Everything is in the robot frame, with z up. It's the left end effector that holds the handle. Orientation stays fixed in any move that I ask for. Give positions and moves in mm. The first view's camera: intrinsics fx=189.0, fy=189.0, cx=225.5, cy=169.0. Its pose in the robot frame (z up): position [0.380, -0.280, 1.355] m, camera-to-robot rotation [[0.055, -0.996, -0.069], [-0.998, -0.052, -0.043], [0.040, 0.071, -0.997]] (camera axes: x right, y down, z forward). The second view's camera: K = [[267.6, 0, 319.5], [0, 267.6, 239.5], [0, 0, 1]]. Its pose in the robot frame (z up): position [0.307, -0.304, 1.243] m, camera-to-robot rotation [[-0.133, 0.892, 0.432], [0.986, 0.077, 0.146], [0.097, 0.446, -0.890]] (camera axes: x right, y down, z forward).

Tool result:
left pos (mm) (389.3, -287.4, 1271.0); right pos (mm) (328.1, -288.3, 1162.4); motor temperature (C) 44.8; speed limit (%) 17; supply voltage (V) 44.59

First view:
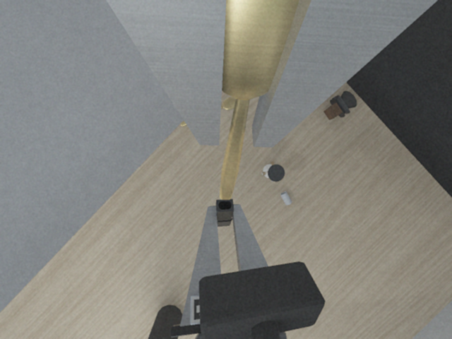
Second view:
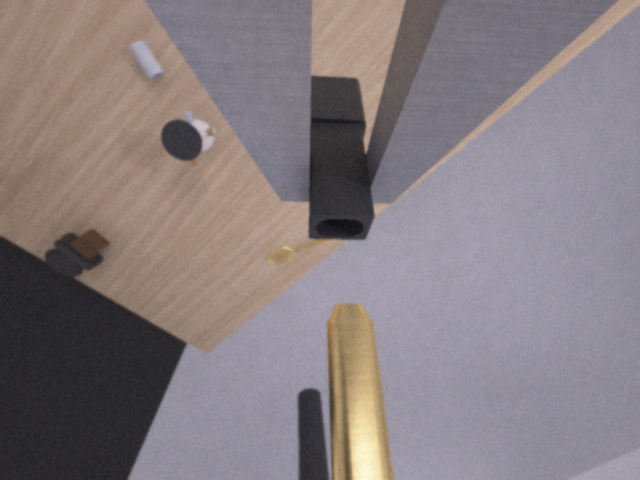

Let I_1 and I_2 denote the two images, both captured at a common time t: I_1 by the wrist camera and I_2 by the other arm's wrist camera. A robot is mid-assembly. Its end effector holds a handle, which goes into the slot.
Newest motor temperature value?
44.8 C
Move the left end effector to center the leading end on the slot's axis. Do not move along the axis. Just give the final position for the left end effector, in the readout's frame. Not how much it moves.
(389.2, -288.4, 1271.1)
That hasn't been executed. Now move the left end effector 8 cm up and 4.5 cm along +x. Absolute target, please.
(434.3, -287.4, 1351.0)
